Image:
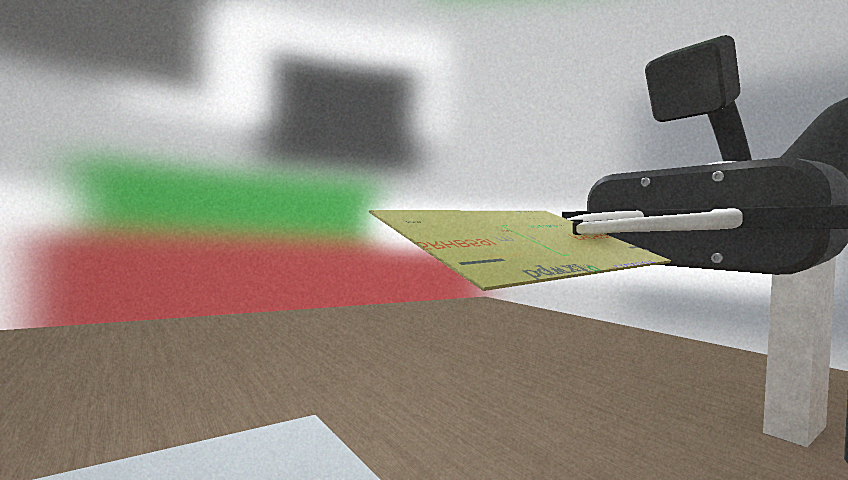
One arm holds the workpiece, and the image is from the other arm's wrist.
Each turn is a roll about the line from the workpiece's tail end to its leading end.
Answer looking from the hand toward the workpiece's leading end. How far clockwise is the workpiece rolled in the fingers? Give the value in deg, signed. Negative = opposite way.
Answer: -19.1

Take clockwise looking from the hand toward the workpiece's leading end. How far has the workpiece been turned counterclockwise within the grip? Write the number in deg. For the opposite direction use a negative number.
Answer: 19.1

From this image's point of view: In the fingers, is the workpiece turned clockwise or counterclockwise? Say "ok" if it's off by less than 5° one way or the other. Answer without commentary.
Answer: Clockwise
